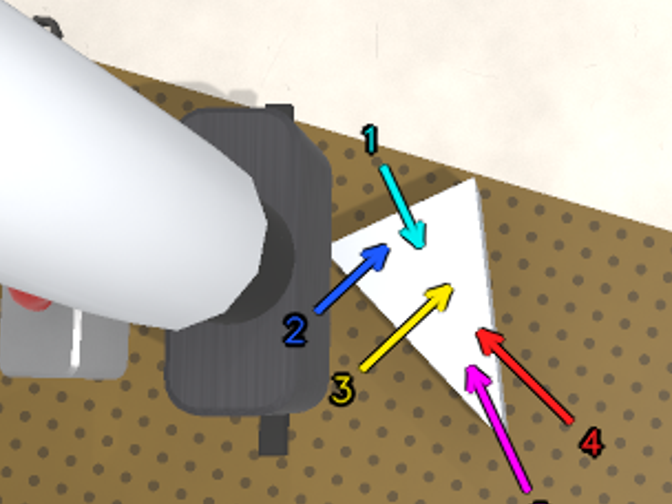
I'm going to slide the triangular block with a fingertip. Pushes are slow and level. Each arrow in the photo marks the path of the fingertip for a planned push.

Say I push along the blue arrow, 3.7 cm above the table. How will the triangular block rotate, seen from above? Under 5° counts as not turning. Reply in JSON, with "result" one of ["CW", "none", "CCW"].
{"result": "CW"}
